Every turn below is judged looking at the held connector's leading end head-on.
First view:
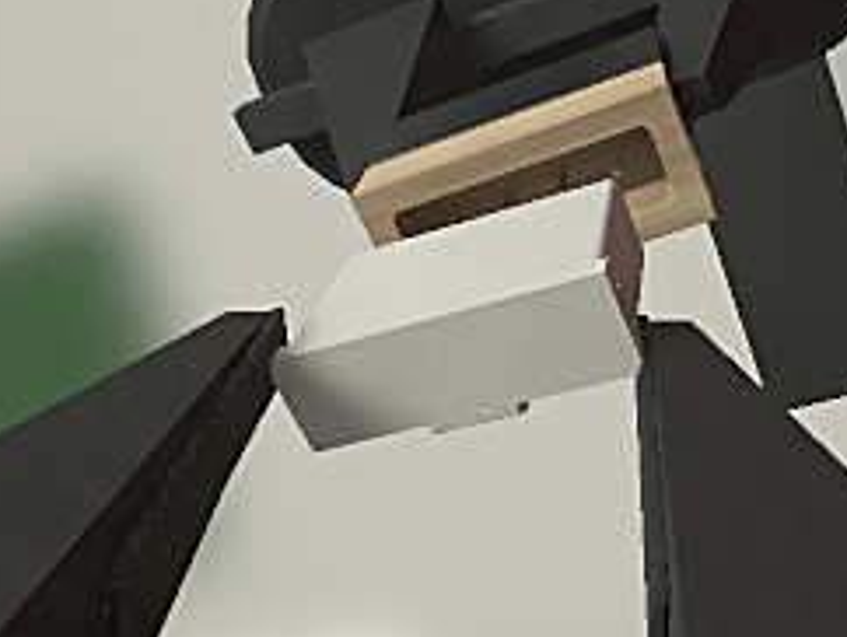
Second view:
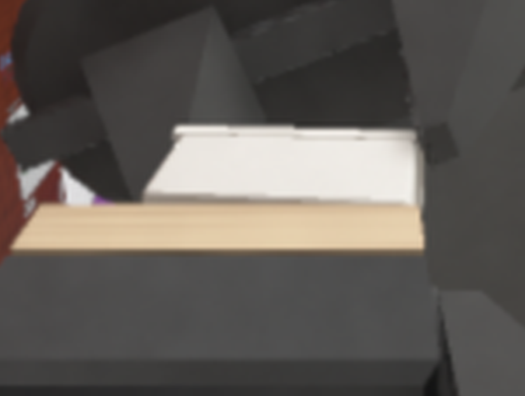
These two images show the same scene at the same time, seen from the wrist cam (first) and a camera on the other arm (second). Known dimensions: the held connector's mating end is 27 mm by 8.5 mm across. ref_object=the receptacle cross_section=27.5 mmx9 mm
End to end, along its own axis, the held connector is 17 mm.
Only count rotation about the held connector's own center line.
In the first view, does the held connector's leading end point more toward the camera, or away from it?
away
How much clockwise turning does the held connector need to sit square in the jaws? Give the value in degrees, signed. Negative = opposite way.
-21
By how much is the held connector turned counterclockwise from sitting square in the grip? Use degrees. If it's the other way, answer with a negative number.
-21
